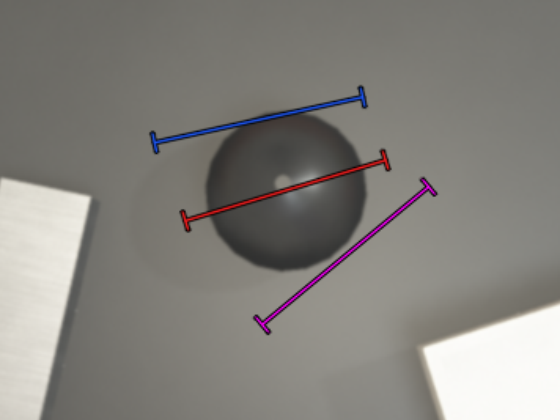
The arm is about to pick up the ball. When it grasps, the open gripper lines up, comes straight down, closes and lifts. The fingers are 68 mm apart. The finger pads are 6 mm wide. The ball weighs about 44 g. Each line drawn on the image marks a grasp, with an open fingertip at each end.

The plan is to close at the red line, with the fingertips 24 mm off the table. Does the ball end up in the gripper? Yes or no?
Yes
